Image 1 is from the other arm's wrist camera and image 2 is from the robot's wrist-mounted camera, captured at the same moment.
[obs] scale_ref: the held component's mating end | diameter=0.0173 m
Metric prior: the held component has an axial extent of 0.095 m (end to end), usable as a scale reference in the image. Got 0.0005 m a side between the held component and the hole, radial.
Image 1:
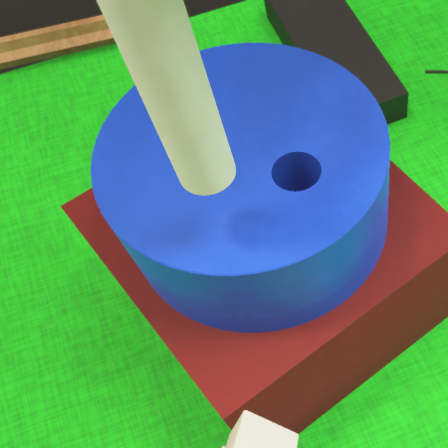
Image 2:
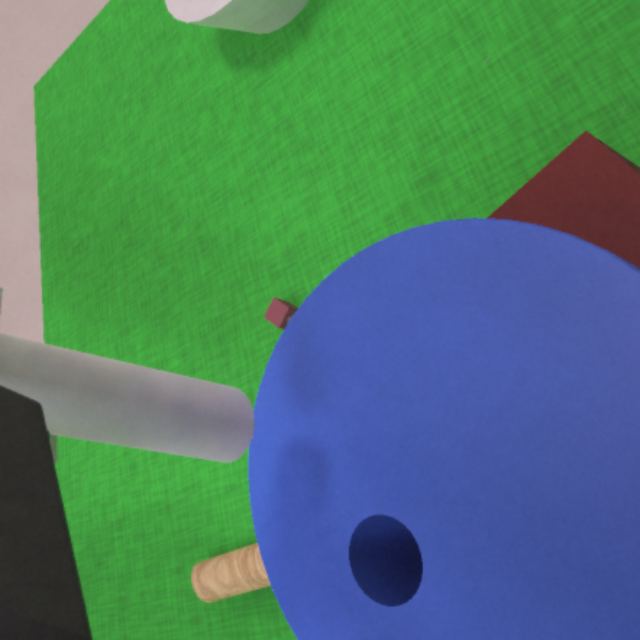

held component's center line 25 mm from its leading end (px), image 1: (183, 110)
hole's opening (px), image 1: (296, 171)
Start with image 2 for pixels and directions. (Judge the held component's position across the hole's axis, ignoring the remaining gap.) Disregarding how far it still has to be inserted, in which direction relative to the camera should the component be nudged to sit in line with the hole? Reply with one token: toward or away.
toward
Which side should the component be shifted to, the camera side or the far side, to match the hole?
The camera side, 23 mm.
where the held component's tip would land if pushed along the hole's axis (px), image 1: (228, 226)
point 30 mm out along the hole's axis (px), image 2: (291, 551)
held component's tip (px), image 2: (229, 424)
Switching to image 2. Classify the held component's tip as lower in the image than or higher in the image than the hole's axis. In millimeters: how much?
24 mm higher
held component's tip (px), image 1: (208, 174)
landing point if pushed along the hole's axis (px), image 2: (305, 439)
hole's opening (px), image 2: (384, 559)
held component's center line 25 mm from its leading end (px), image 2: (148, 408)
